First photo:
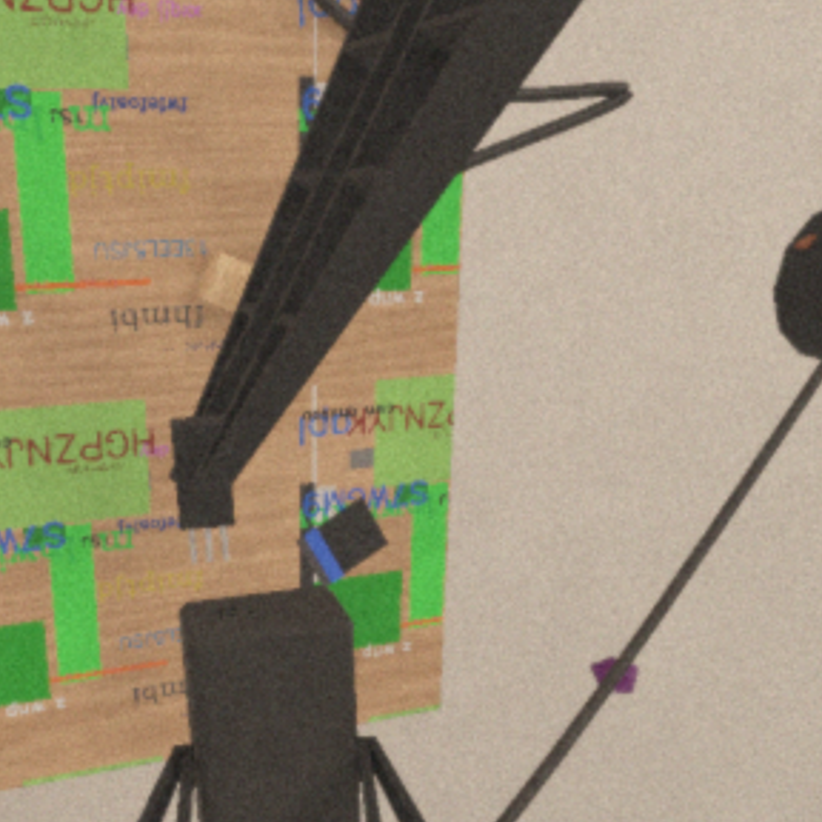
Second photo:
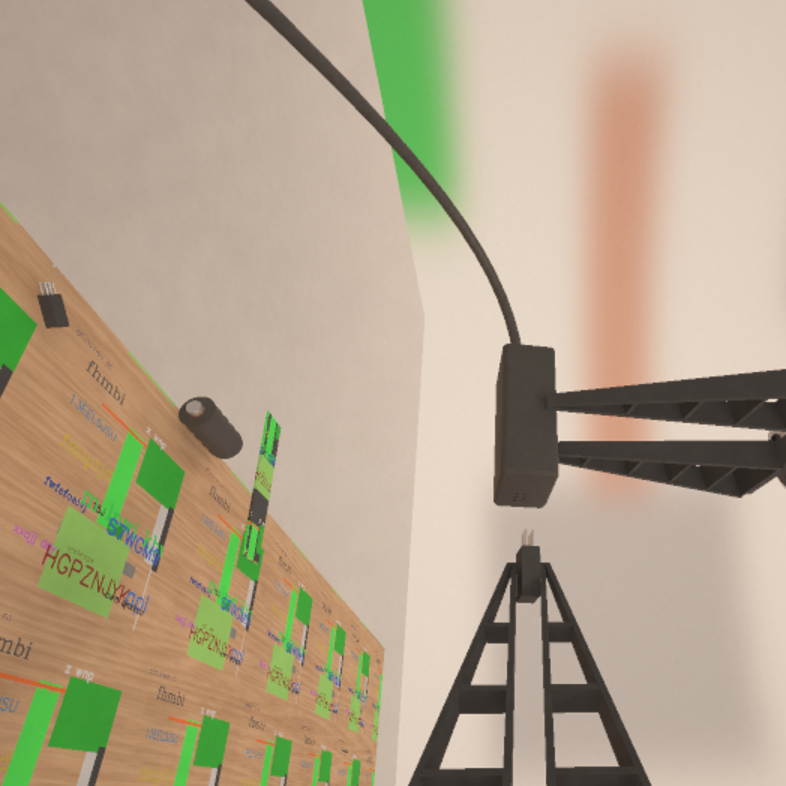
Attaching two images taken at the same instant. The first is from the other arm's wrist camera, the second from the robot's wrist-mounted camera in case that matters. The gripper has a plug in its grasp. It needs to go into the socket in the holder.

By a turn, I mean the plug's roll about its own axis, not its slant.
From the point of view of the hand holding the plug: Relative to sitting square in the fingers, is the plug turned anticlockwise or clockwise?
Clockwise
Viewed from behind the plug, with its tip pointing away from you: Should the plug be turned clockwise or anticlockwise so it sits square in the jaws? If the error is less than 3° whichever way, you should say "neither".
Anticlockwise
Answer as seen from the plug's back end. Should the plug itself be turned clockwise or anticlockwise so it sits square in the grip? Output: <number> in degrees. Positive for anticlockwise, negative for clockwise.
14
